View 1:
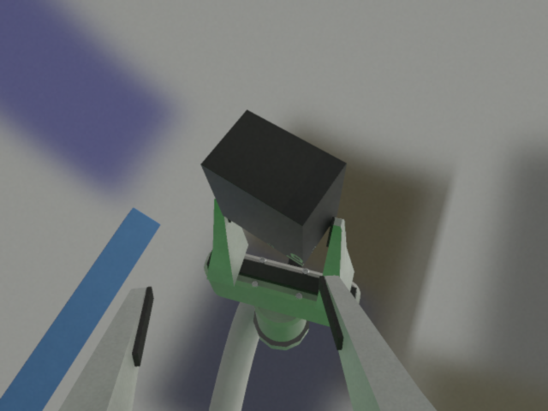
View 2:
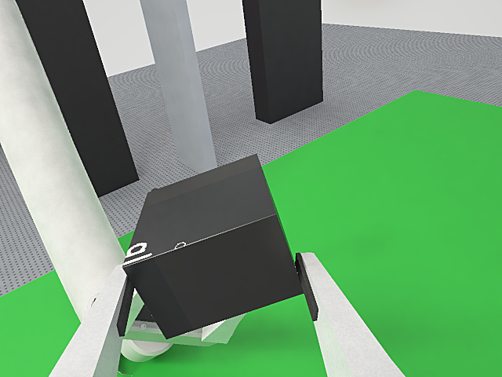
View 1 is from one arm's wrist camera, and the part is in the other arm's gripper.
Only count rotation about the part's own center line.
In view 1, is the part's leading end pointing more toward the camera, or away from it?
toward

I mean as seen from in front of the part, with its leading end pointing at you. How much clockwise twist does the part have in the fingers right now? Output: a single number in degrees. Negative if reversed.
19

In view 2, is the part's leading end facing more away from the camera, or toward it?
away

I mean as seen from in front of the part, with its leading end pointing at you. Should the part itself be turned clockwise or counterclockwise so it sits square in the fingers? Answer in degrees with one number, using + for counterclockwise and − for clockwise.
19
